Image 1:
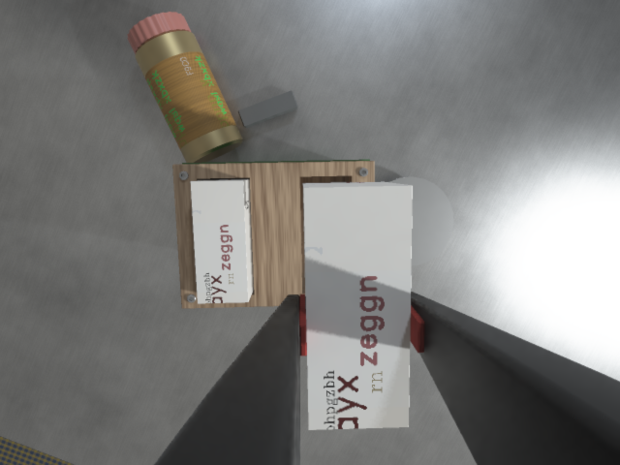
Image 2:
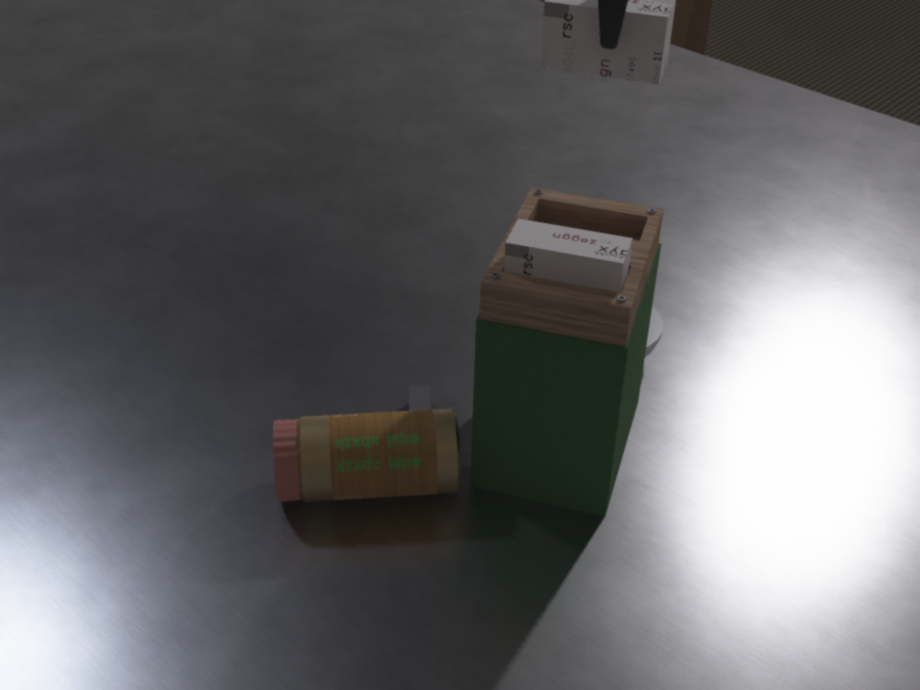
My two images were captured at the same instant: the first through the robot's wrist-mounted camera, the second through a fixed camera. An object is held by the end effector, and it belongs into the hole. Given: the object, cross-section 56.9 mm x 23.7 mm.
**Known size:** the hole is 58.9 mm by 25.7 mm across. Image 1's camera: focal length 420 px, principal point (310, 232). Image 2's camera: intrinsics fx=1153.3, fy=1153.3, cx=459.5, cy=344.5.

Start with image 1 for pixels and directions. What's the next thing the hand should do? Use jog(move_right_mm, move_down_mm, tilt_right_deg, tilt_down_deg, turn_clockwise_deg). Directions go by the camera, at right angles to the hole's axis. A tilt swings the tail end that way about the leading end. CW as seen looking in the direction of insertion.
jog(-0.3, -0.1, 0, 0, 0)
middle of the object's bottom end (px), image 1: (344, 277)
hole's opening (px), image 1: (326, 235)
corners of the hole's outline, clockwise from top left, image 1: (299, 176), (352, 175), (352, 292), (302, 293)
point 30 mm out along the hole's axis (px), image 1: (330, 246)
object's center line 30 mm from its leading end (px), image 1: (357, 309)
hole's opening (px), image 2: (588, 219)
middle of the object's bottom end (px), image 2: (603, 66)
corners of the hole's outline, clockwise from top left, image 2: (538, 198), (648, 216), (639, 240), (527, 221)
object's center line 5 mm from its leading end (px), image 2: (604, 56)
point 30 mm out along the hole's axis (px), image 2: (593, 167)
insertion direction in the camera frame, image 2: [-0.02, 0.80, 0.59]
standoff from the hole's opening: 83.6 mm
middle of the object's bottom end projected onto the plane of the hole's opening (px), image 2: (588, 218)
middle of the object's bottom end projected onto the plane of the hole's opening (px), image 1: (327, 236)
